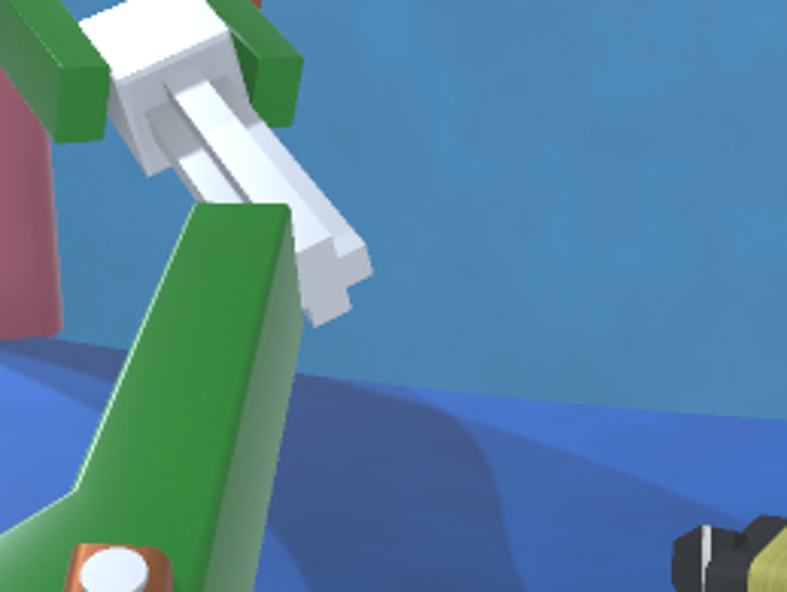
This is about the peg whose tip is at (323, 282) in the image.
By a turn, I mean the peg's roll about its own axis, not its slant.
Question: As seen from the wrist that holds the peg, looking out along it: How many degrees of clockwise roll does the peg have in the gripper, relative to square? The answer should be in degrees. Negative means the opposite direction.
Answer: 24.1
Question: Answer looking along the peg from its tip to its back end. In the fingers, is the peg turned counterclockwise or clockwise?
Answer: counterclockwise
